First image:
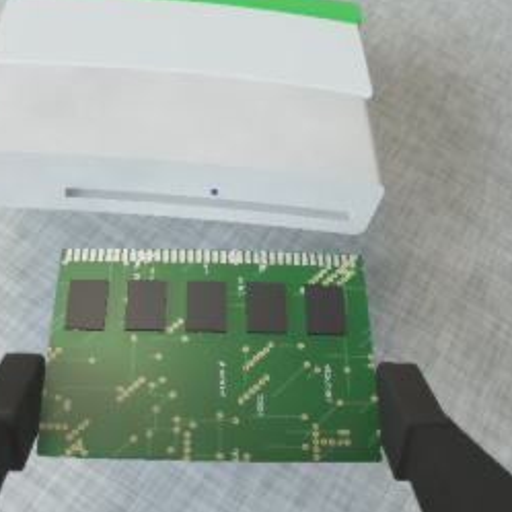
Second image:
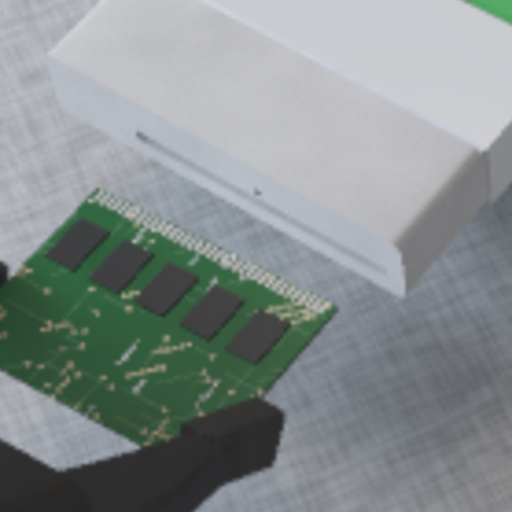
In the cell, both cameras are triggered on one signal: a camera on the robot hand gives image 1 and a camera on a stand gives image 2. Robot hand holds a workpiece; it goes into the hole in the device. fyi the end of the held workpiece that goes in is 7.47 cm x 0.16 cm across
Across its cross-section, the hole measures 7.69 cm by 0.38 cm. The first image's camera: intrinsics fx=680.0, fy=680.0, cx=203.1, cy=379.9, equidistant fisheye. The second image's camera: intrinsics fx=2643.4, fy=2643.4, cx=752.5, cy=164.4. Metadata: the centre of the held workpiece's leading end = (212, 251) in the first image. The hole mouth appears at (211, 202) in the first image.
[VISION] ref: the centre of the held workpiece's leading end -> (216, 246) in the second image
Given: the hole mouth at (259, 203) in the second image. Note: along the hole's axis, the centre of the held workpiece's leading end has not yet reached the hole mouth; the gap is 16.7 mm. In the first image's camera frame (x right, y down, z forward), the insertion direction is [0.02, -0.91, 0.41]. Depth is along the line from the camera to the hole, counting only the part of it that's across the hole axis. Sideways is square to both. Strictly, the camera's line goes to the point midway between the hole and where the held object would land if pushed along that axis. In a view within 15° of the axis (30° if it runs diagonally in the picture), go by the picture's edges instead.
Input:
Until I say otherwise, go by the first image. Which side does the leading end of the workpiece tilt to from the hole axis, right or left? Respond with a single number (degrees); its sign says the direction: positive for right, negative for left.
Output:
0
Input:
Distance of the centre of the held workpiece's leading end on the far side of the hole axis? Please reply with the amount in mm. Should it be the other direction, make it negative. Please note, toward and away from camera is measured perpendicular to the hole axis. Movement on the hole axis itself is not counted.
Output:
-1.6
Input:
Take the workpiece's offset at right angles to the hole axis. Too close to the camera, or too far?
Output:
Too close.
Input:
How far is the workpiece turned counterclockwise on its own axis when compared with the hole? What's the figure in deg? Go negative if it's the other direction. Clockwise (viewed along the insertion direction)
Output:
6
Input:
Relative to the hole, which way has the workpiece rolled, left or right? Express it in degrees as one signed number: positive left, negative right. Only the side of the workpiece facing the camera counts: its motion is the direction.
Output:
6
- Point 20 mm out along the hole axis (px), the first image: (211, 265)
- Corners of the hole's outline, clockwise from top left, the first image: (64, 187), (354, 213), (350, 221), (65, 196)
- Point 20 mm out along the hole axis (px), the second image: (208, 259)
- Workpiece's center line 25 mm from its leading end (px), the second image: (149, 319)
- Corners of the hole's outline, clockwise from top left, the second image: (135, 130), (386, 269), (387, 278), (138, 139)
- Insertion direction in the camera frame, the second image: [0.52, -0.67, 0.52]
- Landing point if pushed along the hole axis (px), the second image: (259, 199)
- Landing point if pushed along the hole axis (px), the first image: (212, 198)
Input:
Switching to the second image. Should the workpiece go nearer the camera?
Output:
No
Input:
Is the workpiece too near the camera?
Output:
Yes
